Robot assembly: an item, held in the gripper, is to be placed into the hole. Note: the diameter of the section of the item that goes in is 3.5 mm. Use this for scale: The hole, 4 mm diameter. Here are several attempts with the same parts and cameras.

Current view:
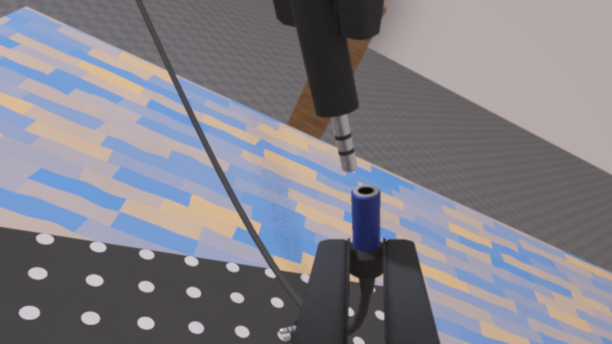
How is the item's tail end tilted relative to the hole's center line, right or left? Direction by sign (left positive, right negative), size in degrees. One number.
+9
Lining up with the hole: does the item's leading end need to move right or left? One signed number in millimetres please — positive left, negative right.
-3.5
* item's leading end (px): [350, 169]

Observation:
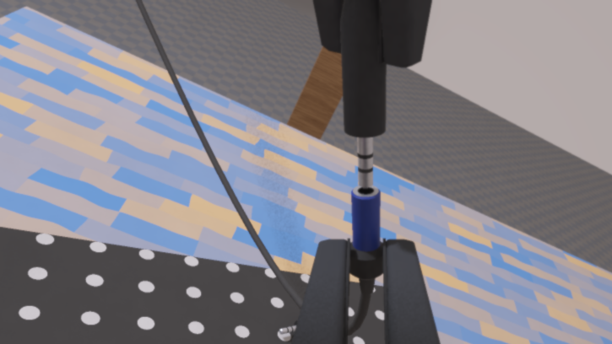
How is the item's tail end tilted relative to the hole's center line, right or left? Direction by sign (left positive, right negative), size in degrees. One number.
0
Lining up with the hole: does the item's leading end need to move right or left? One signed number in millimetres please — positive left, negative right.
0.0
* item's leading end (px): [365, 186]

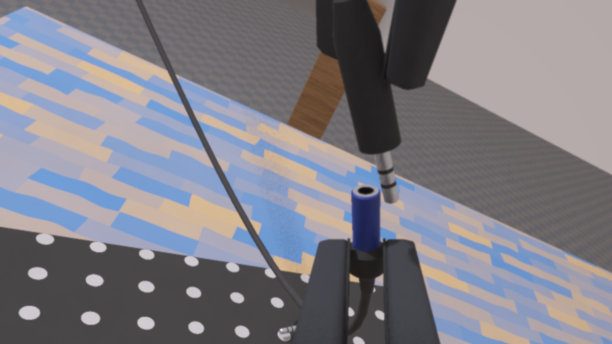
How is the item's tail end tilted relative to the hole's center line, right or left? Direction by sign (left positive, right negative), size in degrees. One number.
+11
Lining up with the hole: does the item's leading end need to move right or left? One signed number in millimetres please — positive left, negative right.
+6.1
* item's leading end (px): [392, 201]

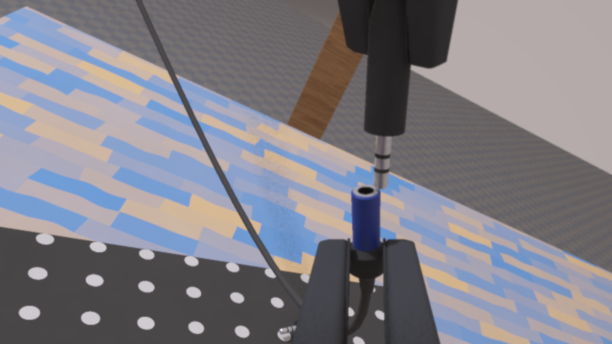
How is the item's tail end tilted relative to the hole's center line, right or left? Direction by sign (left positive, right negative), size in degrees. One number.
-4
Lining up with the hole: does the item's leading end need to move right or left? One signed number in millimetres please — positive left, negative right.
+3.4
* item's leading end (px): [380, 187]

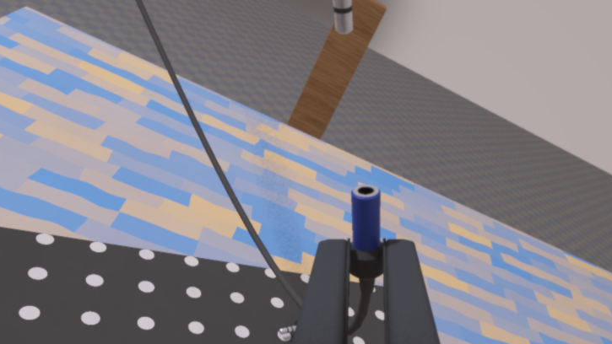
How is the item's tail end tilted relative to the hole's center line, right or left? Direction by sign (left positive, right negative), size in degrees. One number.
+2
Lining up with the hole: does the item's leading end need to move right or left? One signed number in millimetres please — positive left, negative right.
-3.8
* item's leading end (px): [344, 31]

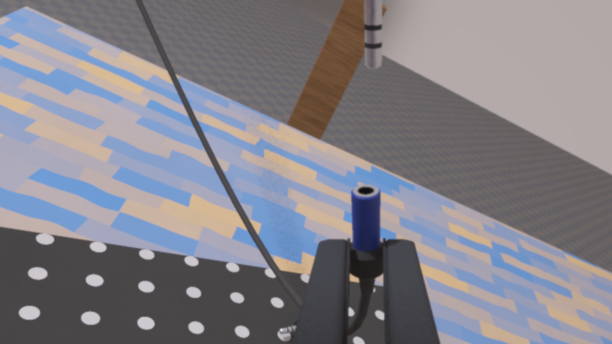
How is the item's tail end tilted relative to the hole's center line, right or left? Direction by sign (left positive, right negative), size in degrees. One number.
0
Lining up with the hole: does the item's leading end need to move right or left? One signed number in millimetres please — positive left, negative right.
+1.9
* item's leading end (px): [373, 67]

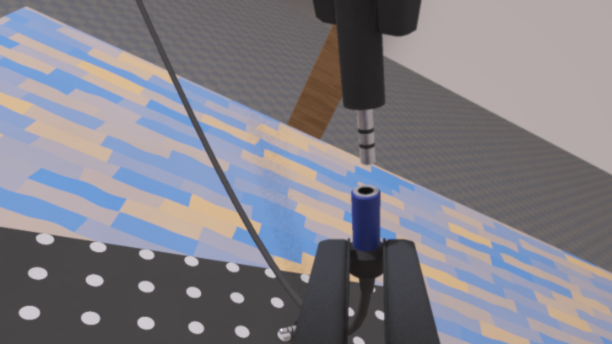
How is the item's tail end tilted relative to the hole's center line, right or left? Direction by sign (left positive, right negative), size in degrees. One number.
+3
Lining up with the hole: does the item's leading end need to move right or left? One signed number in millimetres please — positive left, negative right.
+0.6
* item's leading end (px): [368, 163]

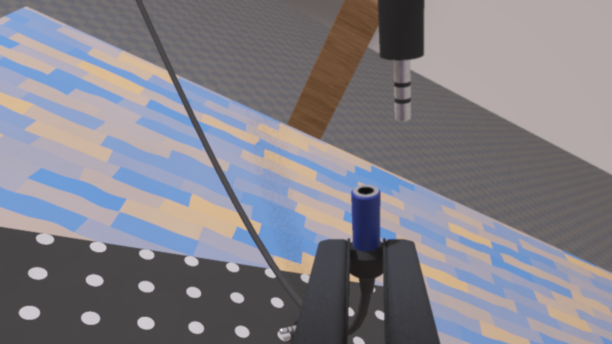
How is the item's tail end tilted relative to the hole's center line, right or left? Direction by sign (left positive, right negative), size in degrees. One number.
+2
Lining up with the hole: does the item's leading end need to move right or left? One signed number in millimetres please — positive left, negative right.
+8.4
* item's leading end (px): [402, 120]
